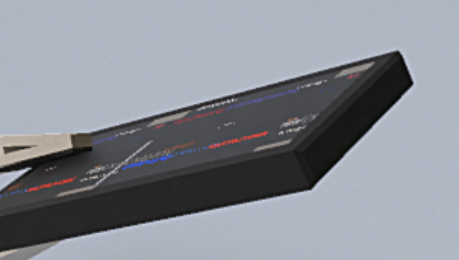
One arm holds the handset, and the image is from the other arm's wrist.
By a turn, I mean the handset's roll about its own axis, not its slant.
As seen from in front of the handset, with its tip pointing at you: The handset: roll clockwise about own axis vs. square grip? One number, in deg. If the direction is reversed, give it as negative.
-24

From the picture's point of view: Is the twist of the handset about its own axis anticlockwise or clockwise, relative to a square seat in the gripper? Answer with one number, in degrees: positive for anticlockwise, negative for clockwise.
24
